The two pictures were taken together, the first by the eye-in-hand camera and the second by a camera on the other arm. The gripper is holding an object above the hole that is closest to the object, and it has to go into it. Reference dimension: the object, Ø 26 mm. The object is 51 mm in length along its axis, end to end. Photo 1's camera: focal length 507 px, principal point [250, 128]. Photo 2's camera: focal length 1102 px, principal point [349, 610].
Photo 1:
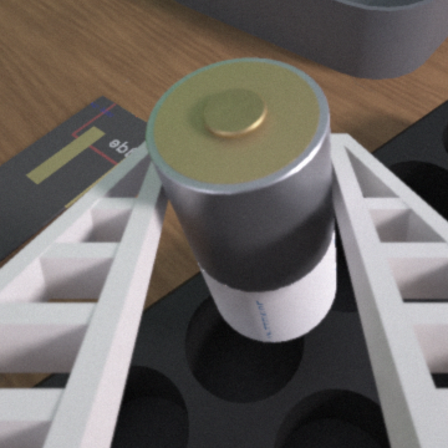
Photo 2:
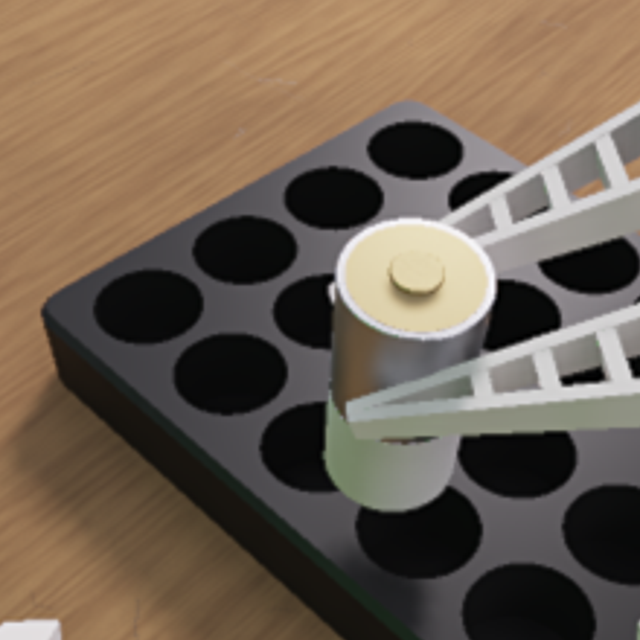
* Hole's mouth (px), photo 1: [244, 338]
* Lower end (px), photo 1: [274, 279]
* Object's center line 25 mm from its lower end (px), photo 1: [258, 214]
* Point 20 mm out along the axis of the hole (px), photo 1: [239, 295]
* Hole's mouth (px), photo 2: [419, 527]
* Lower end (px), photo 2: [389, 457]
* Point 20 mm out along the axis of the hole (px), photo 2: [425, 464]
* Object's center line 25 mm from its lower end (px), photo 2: [401, 376]
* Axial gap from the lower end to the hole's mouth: 15 mm
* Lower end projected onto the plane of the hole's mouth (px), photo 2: [386, 503]
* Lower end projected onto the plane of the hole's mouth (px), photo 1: [274, 311]

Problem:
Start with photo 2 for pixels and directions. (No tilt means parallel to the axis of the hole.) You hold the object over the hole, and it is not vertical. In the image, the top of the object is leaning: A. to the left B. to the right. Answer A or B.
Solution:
B

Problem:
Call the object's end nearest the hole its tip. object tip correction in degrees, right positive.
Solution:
3

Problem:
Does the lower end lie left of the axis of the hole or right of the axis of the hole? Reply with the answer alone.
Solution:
Left

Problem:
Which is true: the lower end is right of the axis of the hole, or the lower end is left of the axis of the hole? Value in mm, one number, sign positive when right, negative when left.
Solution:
-7

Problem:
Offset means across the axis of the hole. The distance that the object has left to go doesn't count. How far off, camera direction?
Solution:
6 mm too far from the camera.

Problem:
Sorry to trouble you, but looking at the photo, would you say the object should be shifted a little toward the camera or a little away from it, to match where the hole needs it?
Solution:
toward

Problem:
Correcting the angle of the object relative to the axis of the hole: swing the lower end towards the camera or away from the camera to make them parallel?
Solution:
Towards
